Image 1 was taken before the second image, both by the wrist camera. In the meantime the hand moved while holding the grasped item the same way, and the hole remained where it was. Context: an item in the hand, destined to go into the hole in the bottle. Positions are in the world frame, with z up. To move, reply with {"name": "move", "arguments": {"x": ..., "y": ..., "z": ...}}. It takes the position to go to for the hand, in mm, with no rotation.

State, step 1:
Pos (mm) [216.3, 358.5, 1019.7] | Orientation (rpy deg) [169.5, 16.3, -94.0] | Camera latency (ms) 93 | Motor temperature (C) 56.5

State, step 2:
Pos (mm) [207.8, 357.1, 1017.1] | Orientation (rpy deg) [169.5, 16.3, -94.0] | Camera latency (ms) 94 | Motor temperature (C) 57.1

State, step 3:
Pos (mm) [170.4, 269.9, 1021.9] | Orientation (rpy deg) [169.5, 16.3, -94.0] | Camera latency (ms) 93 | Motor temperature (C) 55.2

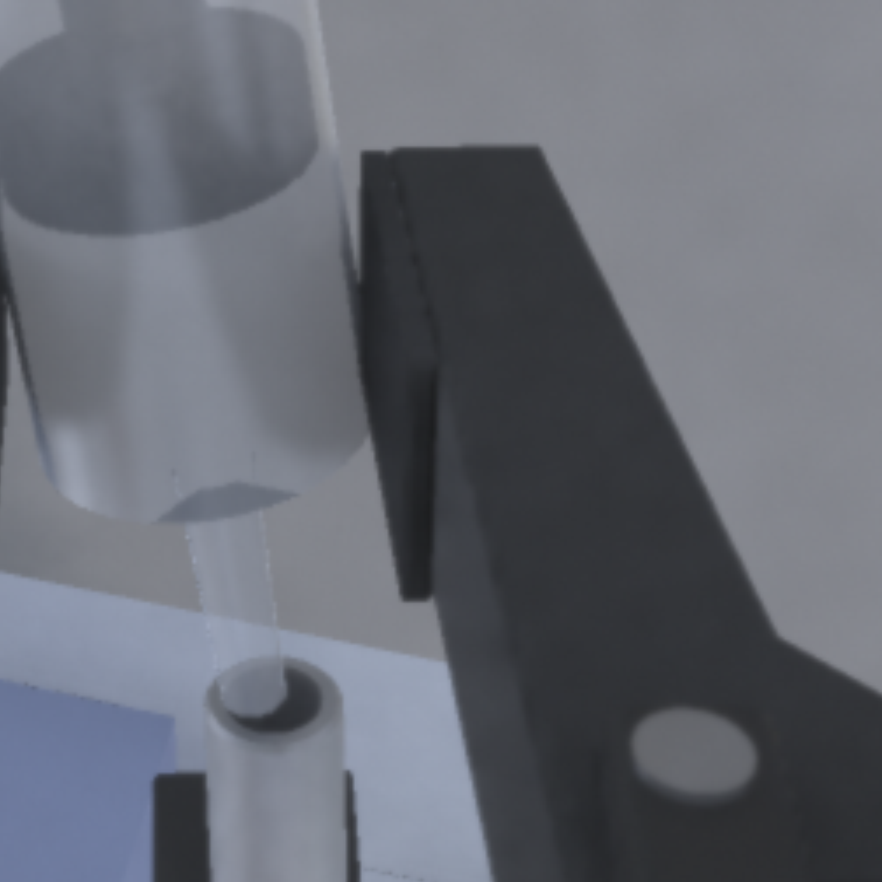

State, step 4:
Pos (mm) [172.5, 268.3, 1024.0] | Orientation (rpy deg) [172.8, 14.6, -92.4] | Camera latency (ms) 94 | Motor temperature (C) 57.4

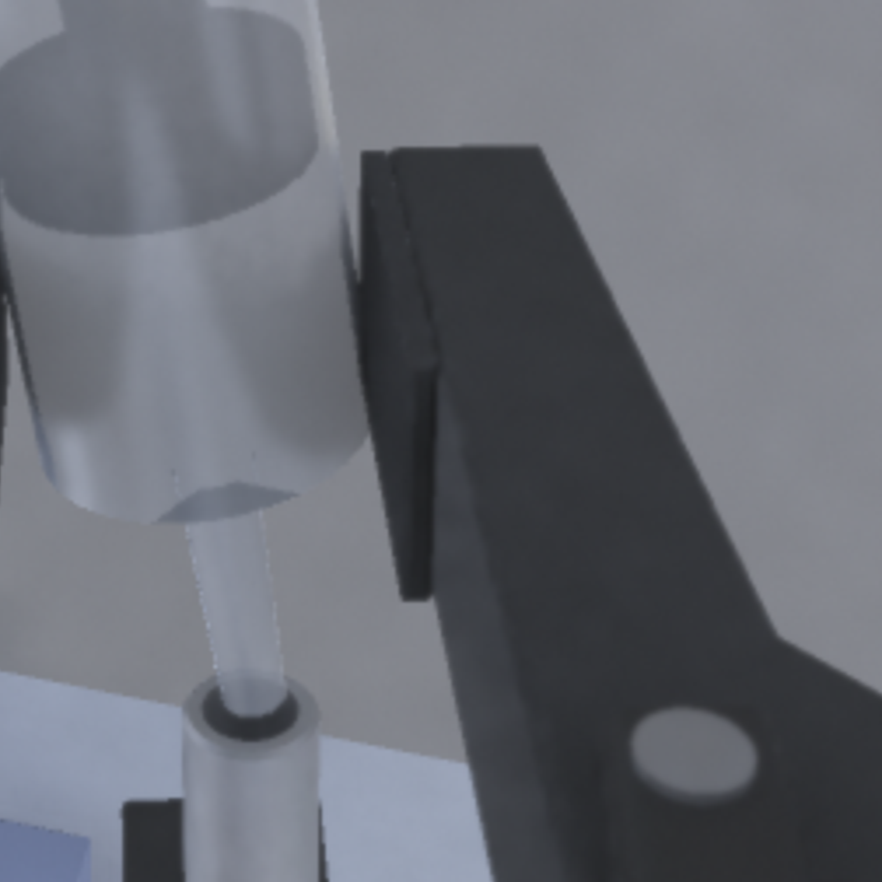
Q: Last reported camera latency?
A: 94 ms
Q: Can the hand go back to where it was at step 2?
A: {"name": "move", "arguments": {"x": 207.8, "y": 357.1, "z": 1017.1}}
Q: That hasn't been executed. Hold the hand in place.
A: {"name": "move", "arguments": {"x": 172.5, "y": 268.3, "z": 1024.0}}
